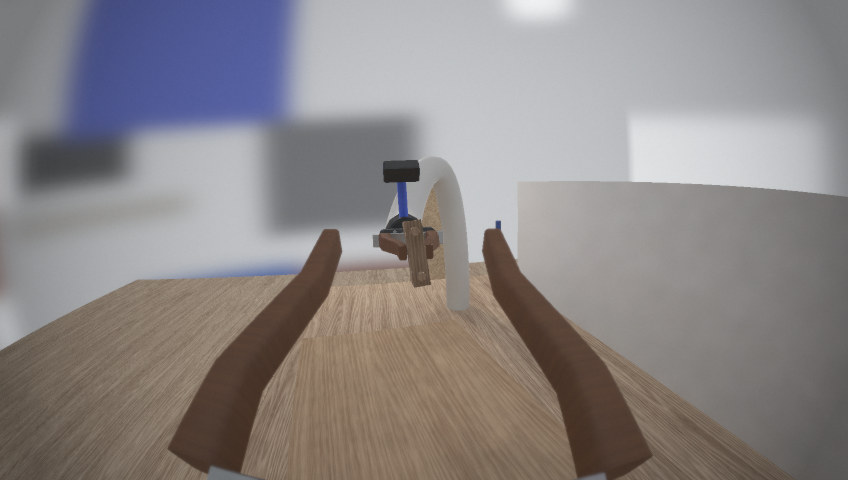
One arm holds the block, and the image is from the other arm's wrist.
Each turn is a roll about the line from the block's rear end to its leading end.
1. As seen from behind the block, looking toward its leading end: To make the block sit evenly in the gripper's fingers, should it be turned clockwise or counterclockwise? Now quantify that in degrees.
counterclockwise, 5.8 degrees
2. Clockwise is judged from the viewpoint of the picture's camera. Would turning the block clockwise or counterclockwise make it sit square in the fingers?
clockwise
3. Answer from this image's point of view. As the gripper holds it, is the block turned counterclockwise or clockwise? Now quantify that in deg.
counterclockwise, 5.8 degrees
